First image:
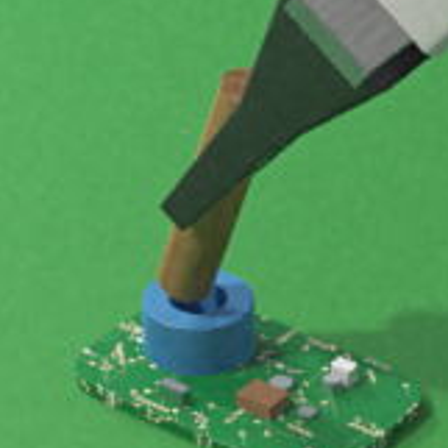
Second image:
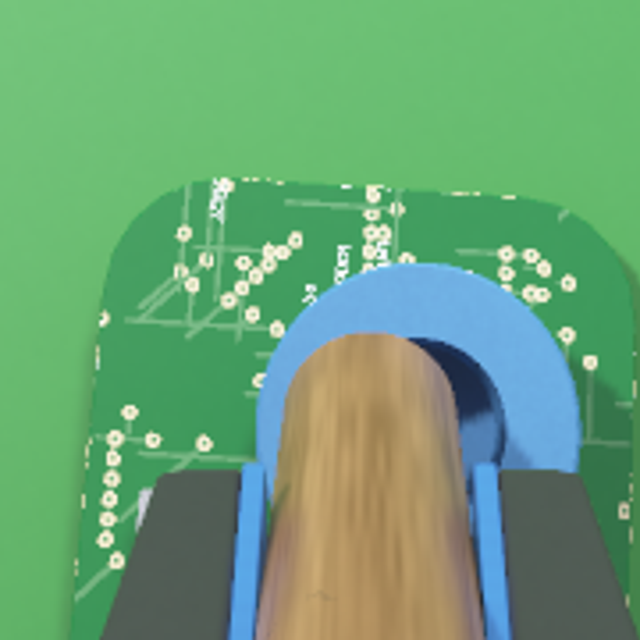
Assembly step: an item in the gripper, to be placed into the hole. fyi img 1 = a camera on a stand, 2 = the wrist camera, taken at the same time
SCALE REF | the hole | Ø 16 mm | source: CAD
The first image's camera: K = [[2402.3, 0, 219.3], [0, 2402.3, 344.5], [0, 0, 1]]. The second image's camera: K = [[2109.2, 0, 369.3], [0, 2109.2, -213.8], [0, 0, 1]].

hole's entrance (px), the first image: (198, 297)
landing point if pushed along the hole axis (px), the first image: (185, 304)
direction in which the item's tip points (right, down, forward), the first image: [-0.25, 0.68, 0.69]

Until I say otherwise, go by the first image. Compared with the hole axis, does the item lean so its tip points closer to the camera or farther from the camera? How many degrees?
12 degrees farther

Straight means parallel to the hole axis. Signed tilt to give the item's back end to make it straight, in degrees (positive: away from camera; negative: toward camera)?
+12°
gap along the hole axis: 7.2 mm
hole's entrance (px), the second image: (418, 429)
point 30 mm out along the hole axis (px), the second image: (433, 429)
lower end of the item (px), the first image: (184, 281)
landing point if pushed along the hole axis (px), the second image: (368, 418)
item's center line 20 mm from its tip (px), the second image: (369, 504)
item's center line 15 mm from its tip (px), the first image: (198, 240)

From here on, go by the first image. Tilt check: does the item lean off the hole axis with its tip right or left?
left
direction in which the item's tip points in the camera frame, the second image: [0.00, -0.04, 1.00]
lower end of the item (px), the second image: (369, 417)
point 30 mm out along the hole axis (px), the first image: (196, 199)

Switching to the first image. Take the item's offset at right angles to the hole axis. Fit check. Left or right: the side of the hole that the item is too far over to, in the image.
Left

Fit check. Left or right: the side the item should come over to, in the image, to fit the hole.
Right

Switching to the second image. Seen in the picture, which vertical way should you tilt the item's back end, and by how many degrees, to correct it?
Up, 19°

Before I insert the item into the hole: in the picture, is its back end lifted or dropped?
Dropped

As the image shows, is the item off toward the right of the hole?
No

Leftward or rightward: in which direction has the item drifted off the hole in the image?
Leftward
